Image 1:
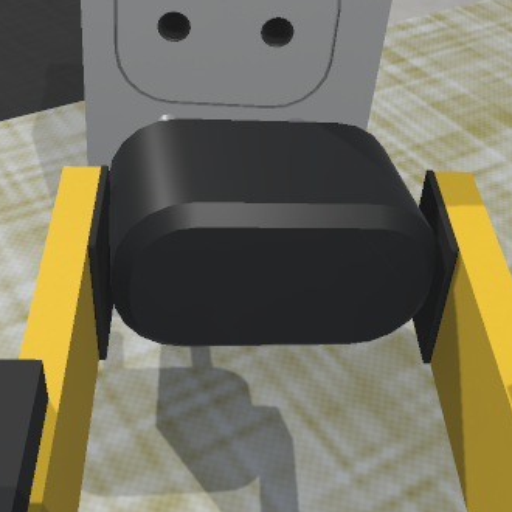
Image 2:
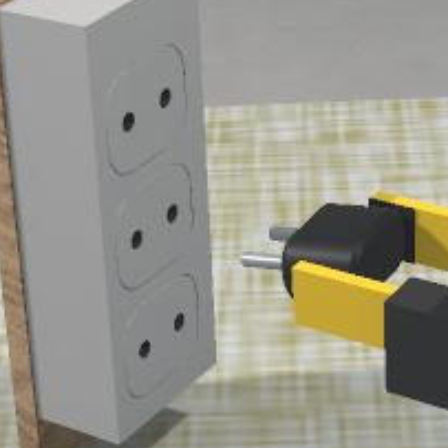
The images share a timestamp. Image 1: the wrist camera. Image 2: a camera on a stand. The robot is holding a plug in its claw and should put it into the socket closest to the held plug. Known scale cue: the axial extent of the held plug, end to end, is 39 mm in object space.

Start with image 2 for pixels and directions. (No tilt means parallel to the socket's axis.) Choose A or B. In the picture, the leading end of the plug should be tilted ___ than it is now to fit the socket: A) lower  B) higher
B
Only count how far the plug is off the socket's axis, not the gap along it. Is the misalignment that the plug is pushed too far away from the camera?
No
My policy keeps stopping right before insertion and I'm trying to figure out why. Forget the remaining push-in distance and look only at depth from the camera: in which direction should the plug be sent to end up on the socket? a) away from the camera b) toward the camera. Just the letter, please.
a
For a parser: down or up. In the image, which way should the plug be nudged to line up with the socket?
down
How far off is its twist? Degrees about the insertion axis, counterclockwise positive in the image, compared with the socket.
-2.3
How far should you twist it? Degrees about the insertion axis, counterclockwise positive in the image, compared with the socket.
+2.3
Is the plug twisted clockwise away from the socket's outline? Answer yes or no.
Yes
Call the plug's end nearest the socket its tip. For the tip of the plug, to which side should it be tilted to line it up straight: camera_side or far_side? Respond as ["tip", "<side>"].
["tip", "far_side"]
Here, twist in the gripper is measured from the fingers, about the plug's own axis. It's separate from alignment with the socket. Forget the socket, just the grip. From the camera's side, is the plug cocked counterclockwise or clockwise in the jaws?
clockwise
